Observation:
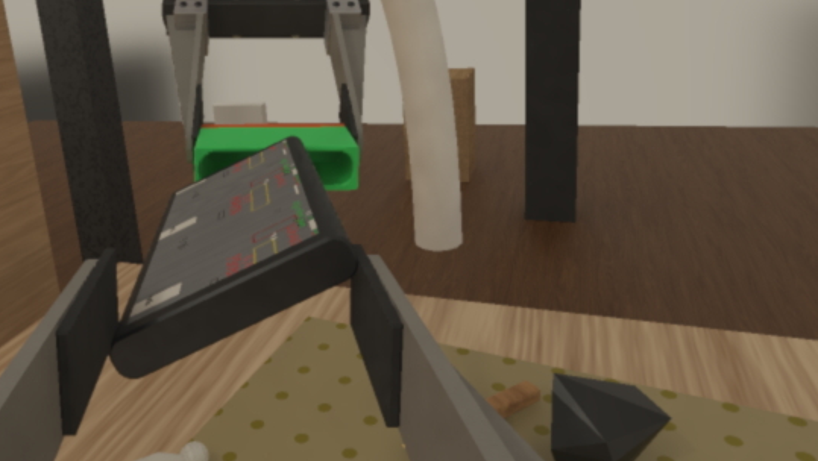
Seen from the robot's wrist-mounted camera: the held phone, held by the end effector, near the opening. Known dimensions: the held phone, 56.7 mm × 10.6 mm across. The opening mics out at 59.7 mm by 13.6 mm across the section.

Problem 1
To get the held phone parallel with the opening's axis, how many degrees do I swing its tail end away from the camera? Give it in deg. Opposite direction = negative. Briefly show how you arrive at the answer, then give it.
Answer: If it were straight, the held phone would be seen about 17° from end-on
It's seen about 13° from end-on
Its tail end leans 17 - 13 = 4° toward the camera, so its tip points away from the camera
Final answer: +4

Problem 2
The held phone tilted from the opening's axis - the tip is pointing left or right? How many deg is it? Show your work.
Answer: Tip at (237, 175)
50 mm back along its center line: (236, 212)
If it were straight, that would be at (235, 223)
The difference has a component of 1.5 px right
At about 3.18 px/mm, that's 1.5 / 3.18 = 0.5 mm
Its tail end leans asin(0.5 / 50) = 1° that way, so its tip points left
Final answer: 1° left

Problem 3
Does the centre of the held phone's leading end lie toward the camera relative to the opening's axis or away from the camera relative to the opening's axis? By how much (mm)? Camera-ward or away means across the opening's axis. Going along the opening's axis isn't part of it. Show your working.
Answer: Tip at (237, 175), opening at (277, 169)
Gap along the axis ≈ 2.1 mm
Pushed straight in, it lands at (237, 174)
Its miss has a component of 2.9 px away from the camera
Scale that way ≈ 2.45 px/mm
Offset = 2.9 / 2.45 = 1.2 mm
Final answer: 1.2 mm away

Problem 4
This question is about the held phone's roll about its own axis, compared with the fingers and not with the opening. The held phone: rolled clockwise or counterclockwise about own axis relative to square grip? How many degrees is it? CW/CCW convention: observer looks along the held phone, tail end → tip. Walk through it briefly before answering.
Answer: Across its tip, its midline runs from (173, 206) to (301, 144)
Square in the fingers, that would run from (165, 176) to (308, 175)
So it's rolled about 26° counterclockwise
Final answer: 26° counterclockwise

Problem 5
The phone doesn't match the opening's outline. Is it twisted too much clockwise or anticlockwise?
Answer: anticlockwise
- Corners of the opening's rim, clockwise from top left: (200, 153), (353, 151), (352, 185), (200, 186)
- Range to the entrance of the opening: 26.4 cm
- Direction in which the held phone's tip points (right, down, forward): [-0.04, -0.18, 0.98]
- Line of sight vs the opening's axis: 17°
